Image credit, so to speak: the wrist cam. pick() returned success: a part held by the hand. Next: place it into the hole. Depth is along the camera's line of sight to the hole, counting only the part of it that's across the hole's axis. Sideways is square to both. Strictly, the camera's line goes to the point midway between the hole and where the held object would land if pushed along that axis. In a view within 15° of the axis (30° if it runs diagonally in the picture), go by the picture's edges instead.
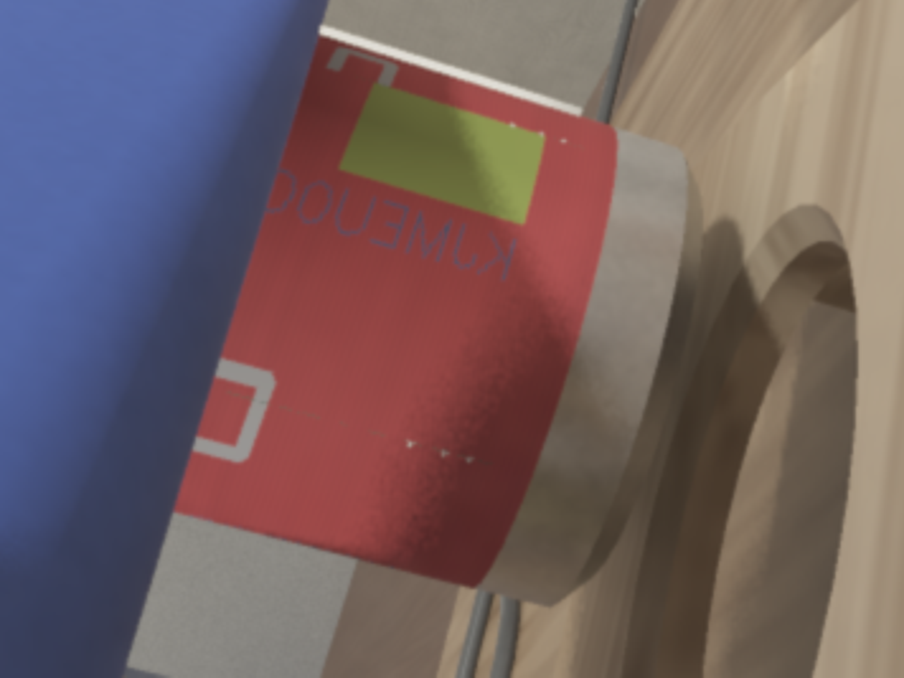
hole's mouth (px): (725, 533)
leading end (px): (635, 367)
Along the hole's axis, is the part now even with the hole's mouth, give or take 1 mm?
no
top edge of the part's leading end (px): (686, 181)
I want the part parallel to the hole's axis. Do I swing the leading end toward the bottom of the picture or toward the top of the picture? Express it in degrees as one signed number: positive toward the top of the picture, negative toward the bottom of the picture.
0
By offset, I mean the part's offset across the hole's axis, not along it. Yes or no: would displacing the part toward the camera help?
Yes
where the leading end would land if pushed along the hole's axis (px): (702, 387)
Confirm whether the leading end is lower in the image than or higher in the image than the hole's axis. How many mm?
higher, 8.4 mm
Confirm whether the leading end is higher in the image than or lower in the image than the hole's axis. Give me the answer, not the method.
higher
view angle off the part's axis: 79 deg
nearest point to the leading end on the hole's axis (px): (644, 512)
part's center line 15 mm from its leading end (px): (445, 312)
